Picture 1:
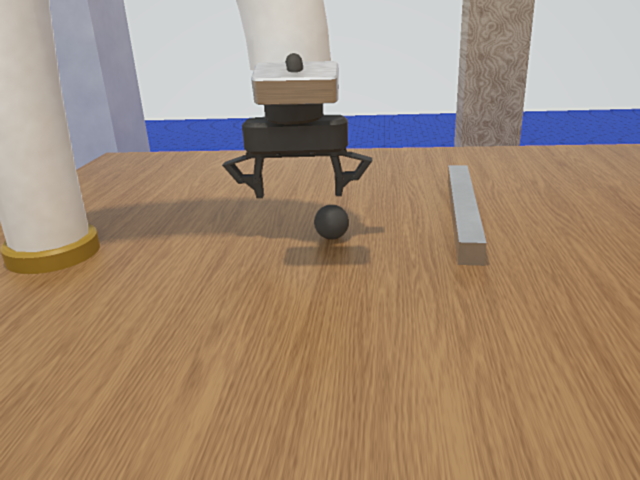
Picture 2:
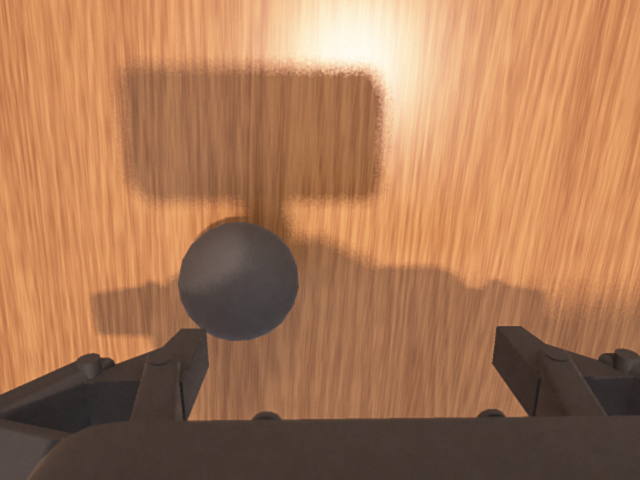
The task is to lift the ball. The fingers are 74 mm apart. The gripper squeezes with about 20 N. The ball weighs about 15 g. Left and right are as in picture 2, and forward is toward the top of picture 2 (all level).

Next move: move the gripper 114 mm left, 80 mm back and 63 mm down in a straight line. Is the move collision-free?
No
